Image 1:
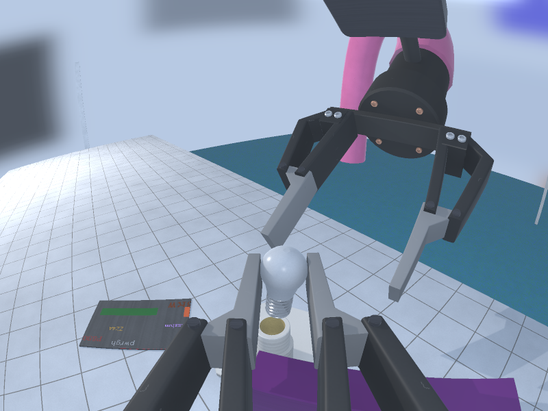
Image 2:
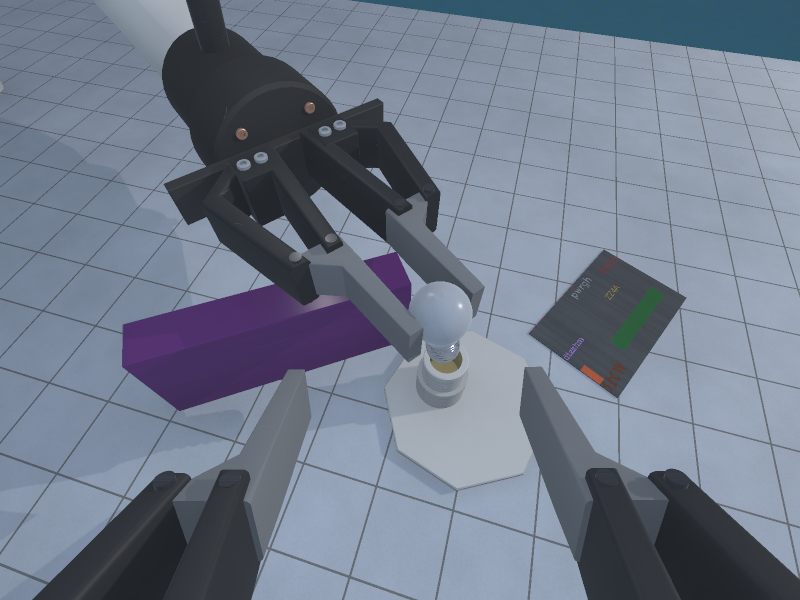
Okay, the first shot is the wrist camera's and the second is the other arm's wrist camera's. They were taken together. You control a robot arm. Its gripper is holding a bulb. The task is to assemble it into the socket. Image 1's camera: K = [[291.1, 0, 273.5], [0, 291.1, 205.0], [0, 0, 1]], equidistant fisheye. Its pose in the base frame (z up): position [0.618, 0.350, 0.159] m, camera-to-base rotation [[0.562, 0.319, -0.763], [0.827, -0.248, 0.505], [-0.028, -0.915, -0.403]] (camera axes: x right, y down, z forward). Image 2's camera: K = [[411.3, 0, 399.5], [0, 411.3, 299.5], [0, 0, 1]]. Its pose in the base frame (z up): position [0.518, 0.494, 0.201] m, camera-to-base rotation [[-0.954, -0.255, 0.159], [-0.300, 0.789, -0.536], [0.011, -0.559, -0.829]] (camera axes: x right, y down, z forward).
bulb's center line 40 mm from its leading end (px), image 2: (438, 296)
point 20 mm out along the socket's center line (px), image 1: (271, 300)
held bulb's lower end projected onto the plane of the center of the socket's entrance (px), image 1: (278, 325)
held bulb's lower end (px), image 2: (442, 348)
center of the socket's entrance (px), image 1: (272, 325)
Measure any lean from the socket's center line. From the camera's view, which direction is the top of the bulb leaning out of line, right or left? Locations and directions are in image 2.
Left
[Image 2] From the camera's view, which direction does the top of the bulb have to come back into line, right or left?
Right
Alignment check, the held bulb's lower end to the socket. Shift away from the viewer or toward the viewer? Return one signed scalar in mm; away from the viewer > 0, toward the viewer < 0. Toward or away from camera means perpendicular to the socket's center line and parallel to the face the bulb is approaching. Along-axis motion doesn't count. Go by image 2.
3
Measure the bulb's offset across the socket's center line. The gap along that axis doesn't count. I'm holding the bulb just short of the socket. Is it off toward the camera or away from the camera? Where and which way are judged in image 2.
It's off toward the camera.
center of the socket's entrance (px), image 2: (446, 358)
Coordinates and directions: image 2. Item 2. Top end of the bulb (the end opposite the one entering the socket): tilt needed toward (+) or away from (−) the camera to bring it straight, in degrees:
-3°
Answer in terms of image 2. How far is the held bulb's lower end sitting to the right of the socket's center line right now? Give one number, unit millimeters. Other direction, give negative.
-2
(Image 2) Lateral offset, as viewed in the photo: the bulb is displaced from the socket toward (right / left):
Left
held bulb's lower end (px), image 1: (277, 309)
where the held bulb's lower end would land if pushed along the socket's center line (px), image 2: (439, 362)
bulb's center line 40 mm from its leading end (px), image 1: (286, 250)
